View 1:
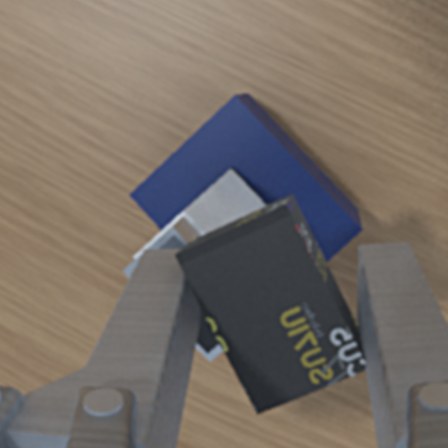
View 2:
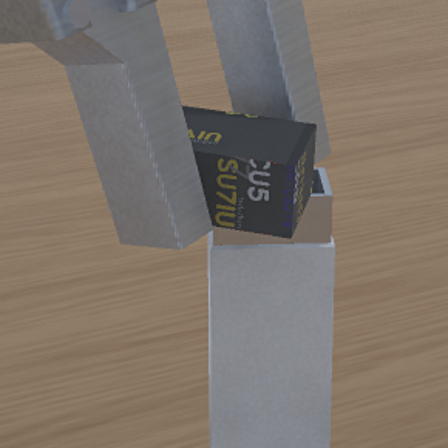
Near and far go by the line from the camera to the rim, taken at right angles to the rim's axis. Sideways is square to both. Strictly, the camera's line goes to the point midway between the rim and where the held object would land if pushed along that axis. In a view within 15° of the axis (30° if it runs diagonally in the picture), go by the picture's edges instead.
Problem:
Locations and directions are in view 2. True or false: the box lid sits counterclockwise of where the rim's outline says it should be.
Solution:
False.

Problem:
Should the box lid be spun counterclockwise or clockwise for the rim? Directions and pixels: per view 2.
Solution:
Counterclockwise

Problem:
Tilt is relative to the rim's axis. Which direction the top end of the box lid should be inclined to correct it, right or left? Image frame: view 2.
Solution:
It should be inclined to the left.

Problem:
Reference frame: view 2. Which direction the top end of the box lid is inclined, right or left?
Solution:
It is inclined to the right.

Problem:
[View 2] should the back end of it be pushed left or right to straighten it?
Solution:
left

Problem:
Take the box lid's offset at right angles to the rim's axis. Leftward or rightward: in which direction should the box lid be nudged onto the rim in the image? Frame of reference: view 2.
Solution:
Rightward

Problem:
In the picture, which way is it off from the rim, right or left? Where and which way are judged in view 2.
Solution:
left

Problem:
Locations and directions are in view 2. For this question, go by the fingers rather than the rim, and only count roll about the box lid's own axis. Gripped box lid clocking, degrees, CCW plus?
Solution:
+24°

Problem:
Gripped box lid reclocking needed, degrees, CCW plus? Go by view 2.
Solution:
-24°

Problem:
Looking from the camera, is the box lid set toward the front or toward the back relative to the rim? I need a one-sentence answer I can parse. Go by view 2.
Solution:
It is set toward the front.
